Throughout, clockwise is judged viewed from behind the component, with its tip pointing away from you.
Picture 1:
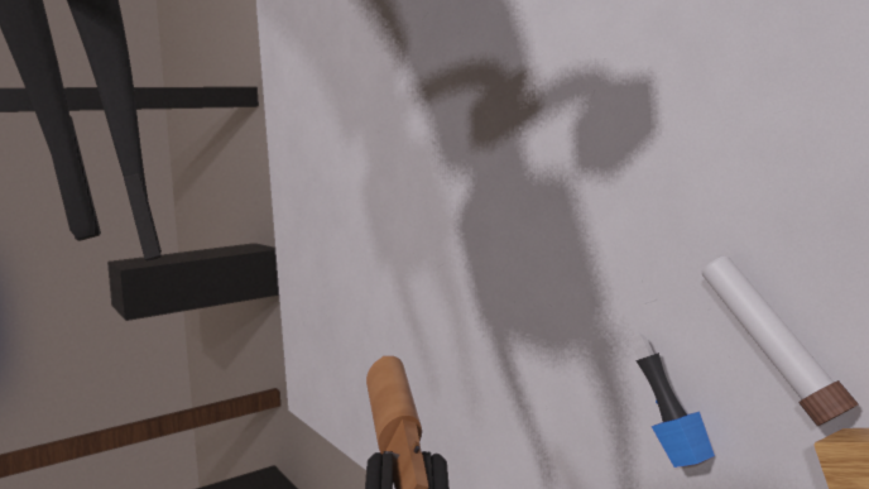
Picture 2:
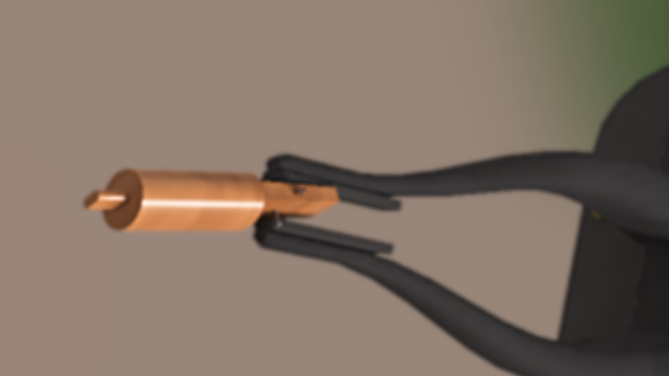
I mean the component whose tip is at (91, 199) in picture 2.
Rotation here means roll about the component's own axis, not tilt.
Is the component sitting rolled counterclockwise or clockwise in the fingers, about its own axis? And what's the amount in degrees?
24.8° clockwise
